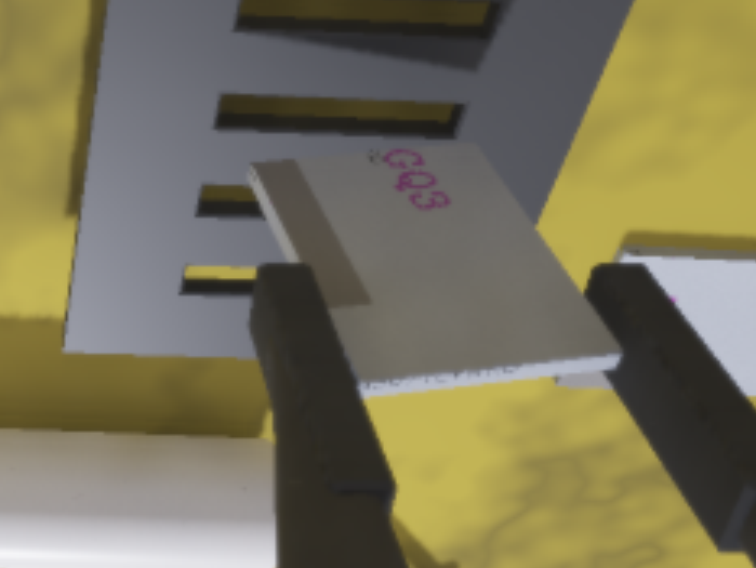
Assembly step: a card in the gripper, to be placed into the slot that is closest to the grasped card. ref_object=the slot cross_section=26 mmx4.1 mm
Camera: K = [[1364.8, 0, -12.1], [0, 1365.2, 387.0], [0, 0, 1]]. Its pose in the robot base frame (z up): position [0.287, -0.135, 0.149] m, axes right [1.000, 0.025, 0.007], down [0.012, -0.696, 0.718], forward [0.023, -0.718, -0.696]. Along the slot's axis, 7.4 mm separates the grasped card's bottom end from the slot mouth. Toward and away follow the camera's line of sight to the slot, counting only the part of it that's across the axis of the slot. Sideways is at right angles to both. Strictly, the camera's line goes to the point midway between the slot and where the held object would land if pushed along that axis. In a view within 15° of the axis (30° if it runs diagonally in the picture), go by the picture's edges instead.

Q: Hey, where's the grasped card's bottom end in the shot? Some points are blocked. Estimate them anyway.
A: (361, 159)

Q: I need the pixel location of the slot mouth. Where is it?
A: (340, 116)

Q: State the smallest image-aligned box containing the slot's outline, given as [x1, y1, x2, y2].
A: [216, 95, 465, 137]

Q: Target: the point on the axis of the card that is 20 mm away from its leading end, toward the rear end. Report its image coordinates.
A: (437, 286)

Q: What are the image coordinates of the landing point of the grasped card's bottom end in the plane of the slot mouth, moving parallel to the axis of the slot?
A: (347, 117)

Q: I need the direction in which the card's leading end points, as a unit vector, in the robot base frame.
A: [-0.15, -0.01, -0.99]

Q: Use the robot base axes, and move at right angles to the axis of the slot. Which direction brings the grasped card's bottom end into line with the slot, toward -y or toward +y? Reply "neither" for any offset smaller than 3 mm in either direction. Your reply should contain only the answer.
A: neither

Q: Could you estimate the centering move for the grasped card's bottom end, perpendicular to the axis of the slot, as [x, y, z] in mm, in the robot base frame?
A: [-0.8, 0.1, 0.0]

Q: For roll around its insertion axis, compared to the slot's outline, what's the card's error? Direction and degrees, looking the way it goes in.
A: Counterclockwise 2°

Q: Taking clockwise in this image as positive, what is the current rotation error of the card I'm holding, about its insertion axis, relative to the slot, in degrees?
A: -2°

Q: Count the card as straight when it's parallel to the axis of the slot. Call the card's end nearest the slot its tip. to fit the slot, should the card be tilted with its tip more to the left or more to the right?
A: right

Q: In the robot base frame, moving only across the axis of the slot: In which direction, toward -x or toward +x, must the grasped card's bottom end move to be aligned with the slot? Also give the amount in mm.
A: 0.8 mm -x

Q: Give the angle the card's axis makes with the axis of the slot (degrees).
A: 9
